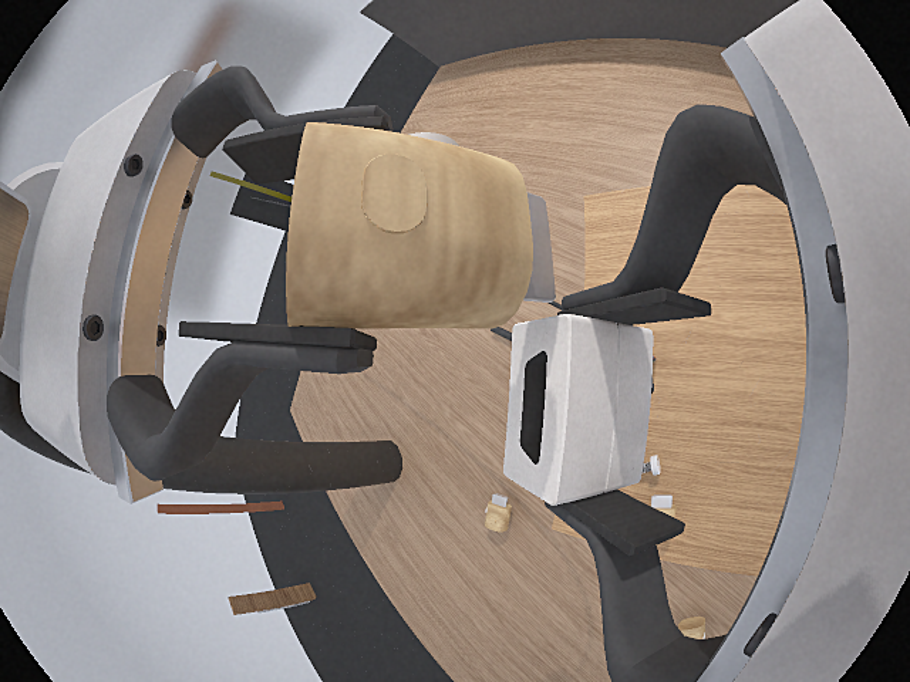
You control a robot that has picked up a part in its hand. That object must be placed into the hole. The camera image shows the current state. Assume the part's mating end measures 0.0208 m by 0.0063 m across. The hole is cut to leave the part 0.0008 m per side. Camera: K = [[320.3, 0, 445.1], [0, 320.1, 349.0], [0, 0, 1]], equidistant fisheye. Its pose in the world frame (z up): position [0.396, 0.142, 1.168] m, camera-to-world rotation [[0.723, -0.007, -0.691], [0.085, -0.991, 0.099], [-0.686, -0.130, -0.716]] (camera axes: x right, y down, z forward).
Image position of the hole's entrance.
(532, 407)
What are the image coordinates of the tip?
(540, 251)
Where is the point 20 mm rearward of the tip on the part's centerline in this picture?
(444, 234)
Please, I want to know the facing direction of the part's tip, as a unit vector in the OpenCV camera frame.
[0.90, -0.03, 0.43]
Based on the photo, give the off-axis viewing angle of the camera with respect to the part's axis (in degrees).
49.1
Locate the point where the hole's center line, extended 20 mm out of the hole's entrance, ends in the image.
(436, 407)
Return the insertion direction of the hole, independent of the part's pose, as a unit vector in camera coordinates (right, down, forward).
[0.95, 0.07, 0.31]
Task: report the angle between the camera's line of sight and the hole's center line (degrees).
56.2
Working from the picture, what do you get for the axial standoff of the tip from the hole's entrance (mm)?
3
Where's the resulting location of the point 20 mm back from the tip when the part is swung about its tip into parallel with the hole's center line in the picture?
(439, 229)
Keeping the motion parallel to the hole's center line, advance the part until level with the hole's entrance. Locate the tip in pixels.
(552, 254)
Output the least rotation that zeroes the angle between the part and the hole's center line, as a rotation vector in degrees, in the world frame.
[-5, -7, -3]
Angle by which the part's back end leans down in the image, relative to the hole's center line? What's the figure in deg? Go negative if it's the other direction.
4.5
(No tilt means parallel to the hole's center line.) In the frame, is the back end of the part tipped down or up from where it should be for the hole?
down
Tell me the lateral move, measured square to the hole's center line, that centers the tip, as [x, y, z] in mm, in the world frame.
[-5.3, -29.5, -4.3]
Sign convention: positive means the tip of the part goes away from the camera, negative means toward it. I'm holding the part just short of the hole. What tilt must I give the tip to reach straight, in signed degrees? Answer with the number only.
-7.9
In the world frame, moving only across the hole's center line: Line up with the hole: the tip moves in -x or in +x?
-x
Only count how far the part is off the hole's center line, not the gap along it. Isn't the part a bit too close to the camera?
Yes
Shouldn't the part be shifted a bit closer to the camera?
No
